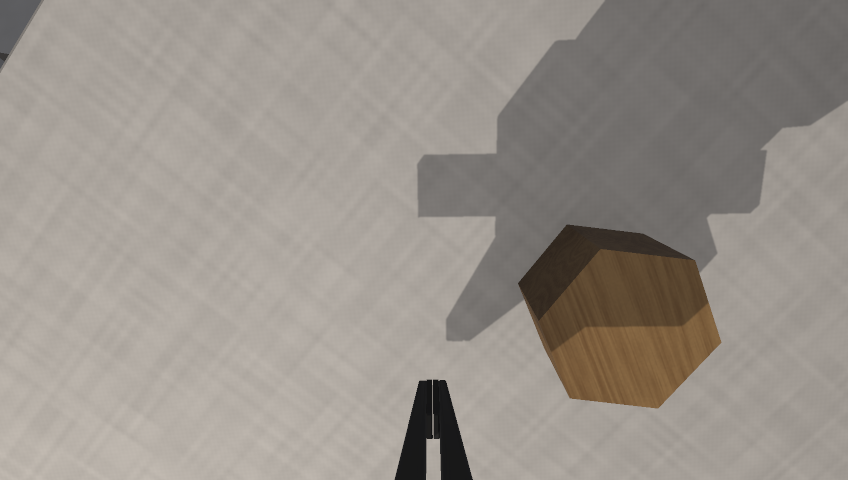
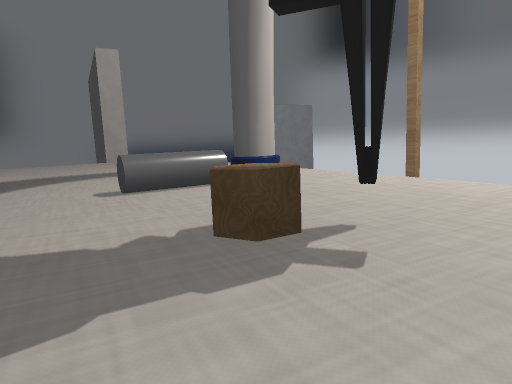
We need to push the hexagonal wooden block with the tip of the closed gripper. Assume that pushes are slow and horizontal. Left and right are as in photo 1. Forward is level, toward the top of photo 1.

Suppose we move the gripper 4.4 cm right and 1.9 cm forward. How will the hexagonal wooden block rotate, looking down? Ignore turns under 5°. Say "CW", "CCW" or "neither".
neither
